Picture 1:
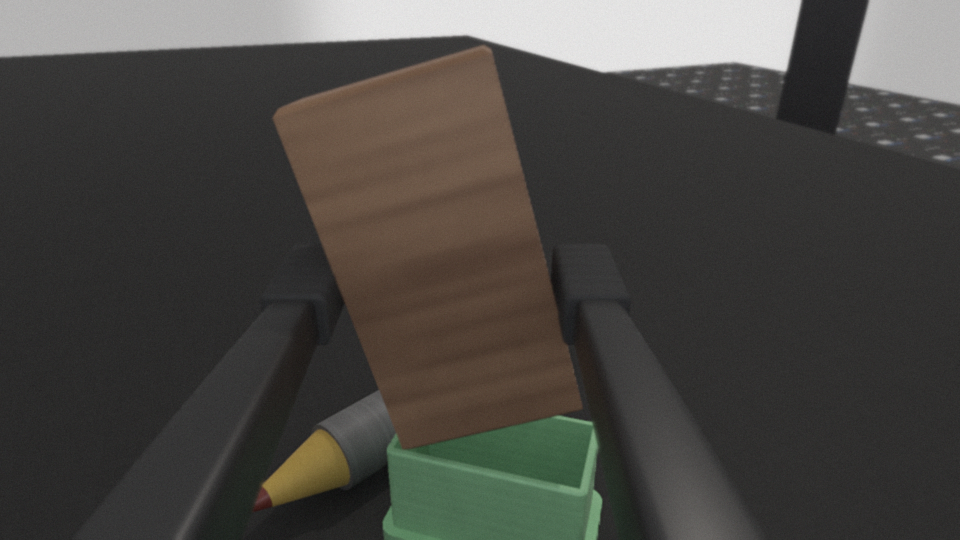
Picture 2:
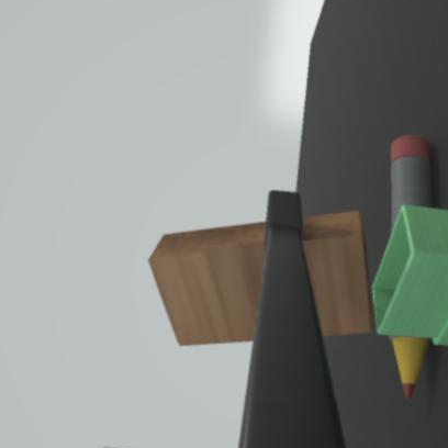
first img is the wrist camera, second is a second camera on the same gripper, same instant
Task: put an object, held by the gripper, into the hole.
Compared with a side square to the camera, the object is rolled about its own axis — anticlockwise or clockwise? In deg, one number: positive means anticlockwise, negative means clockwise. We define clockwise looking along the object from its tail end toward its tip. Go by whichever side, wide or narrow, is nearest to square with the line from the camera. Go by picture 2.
-32
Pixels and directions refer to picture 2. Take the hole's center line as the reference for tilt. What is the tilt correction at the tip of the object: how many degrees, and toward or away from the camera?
12° away from the camera
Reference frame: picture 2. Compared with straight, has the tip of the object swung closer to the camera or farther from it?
closer
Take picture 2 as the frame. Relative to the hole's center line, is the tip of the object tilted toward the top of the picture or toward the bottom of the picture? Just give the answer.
up
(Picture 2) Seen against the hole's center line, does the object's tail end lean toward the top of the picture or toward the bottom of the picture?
down
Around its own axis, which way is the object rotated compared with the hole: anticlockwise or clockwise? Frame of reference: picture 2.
anticlockwise
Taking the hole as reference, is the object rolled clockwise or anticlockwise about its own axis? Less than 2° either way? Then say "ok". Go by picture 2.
anticlockwise
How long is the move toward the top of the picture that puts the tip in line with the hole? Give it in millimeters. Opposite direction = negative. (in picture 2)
0.5
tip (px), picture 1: (492, 409)
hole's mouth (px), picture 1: (495, 436)
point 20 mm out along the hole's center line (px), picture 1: (497, 347)
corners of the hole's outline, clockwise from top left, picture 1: (426, 393), (593, 425), (580, 489), (393, 447)
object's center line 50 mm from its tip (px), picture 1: (409, 148)
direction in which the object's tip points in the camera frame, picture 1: [0.27, 0.90, 0.35]
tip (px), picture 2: (368, 272)
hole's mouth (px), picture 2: (389, 272)
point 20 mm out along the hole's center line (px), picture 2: (322, 266)
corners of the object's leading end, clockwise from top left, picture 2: (362, 215), (365, 236), (373, 327), (370, 302)
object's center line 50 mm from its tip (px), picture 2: (202, 288)
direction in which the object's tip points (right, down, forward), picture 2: [0.98, -0.09, -0.17]
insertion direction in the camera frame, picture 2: [0.99, 0.09, 0.05]
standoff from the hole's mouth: 6.2 mm
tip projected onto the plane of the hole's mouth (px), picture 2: (389, 274)
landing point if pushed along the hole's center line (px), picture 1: (492, 435)
